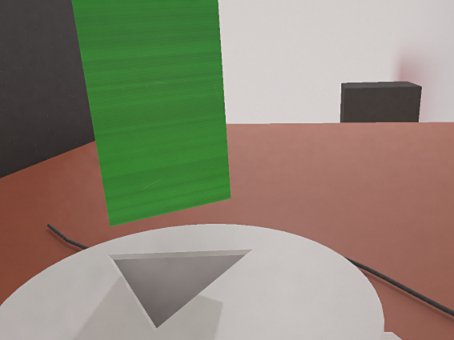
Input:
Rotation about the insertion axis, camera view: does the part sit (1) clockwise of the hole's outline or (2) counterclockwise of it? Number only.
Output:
1

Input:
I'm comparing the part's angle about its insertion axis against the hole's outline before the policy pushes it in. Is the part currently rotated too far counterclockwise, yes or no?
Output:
No.

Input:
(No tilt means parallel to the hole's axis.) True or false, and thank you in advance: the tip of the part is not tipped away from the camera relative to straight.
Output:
False

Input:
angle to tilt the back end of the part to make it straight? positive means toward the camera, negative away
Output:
-1.5°

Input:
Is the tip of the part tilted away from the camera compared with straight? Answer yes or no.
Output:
yes

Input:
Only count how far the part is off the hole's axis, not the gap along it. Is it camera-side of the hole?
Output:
No.
